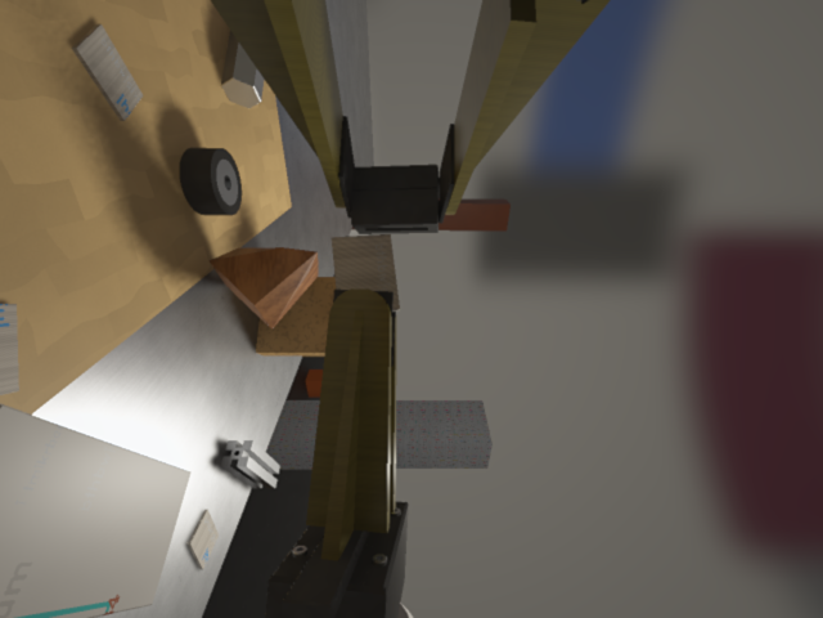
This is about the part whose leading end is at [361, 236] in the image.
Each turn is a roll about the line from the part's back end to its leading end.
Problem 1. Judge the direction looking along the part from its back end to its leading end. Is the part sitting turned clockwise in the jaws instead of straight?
Yes
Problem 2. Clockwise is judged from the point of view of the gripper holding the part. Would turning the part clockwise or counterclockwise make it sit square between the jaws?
Counterclockwise
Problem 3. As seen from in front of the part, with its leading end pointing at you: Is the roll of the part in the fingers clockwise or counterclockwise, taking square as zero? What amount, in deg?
Counterclockwise, 16 degrees
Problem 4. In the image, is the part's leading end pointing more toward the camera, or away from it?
Away
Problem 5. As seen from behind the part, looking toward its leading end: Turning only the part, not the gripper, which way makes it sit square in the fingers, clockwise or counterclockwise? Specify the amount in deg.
Counterclockwise, 16 degrees
